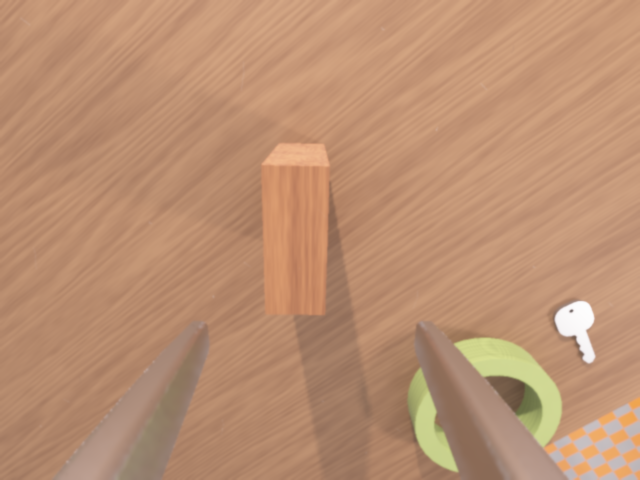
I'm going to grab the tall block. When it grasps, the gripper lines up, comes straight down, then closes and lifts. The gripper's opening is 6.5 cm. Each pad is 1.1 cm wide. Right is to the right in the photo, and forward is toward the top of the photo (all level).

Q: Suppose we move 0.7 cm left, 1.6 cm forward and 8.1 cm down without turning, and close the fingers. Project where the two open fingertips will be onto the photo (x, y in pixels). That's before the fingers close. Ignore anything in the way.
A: [233, 216] and [364, 216]

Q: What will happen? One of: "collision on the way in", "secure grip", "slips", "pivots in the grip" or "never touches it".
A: secure grip
